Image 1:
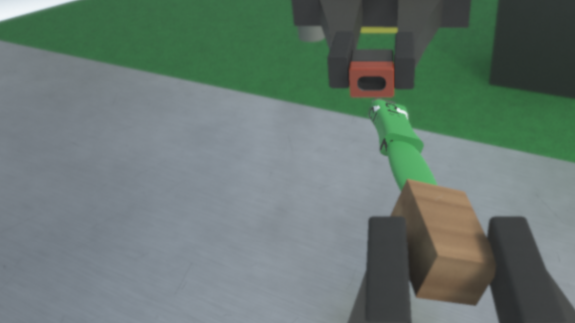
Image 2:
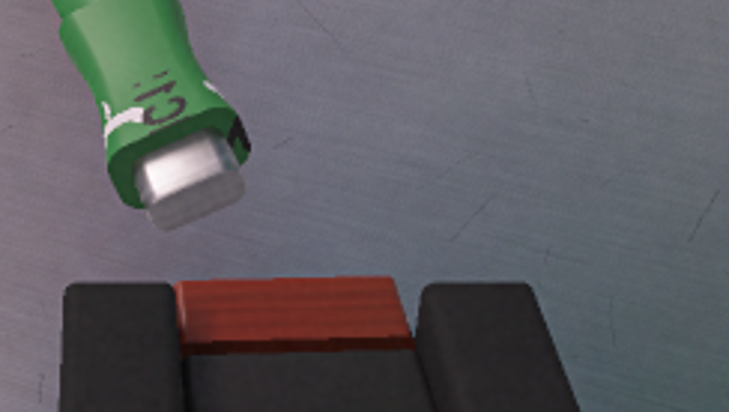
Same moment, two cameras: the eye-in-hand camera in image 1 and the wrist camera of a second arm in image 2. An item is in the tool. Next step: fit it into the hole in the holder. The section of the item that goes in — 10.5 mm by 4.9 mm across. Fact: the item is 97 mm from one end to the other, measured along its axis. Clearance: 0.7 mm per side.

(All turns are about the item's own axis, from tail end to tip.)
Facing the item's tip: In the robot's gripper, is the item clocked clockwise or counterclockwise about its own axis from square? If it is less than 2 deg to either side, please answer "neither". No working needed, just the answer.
Counterclockwise
